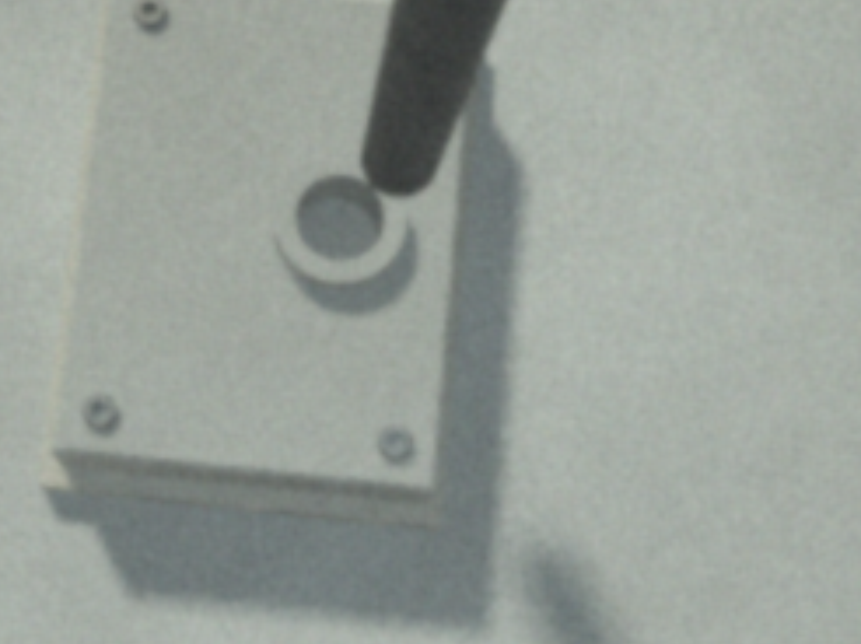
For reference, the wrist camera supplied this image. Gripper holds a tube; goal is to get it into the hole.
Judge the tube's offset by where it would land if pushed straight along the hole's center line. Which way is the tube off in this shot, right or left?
It's off to the right.
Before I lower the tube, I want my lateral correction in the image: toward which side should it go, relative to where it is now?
The left.
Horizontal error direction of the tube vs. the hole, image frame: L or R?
R
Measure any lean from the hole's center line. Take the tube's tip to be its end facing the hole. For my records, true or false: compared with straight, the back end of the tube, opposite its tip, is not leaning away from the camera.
True
